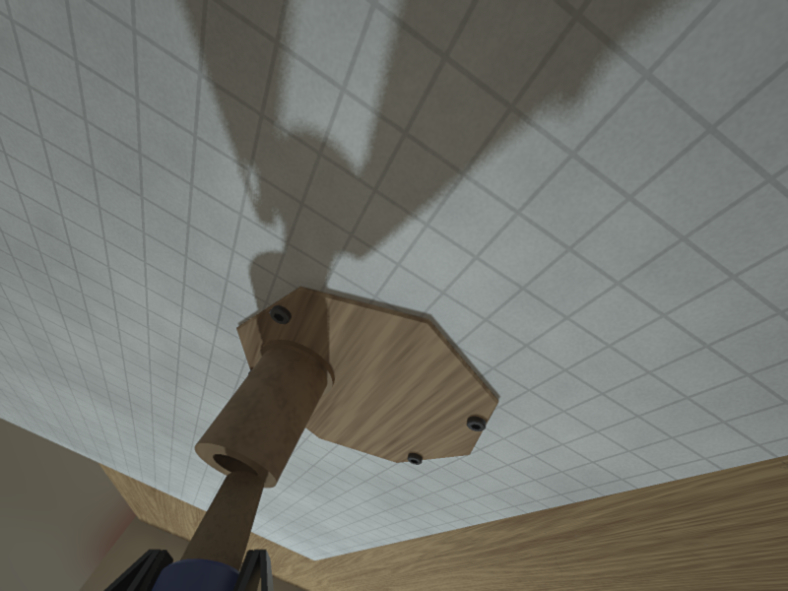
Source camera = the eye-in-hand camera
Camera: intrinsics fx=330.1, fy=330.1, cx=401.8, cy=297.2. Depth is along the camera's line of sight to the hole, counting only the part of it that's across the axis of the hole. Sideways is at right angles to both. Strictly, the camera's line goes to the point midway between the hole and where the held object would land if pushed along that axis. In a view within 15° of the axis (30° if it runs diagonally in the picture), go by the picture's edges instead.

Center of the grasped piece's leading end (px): (244, 482)
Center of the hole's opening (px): (235, 466)
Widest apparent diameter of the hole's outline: 50 px
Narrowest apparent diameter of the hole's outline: 14 px
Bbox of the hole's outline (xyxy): [212, 454, 258, 479]
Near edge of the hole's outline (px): (239, 460)
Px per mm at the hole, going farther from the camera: 1.0
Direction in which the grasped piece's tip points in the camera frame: [0.00, -0.51, 0.86]
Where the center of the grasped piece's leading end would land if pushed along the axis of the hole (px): (248, 476)

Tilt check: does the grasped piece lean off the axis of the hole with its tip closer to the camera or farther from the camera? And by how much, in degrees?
Farther, 15°

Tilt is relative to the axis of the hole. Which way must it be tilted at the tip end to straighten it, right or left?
right

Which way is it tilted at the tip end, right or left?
left

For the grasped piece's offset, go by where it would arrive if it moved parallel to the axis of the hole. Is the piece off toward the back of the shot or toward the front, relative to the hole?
Toward the back

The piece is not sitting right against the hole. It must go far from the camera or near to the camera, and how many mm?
Near to the camera, by 3.0 mm.

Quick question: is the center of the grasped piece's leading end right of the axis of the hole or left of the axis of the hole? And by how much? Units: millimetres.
Right, 4.8 mm

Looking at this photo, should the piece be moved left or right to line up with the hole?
It should be moved left.
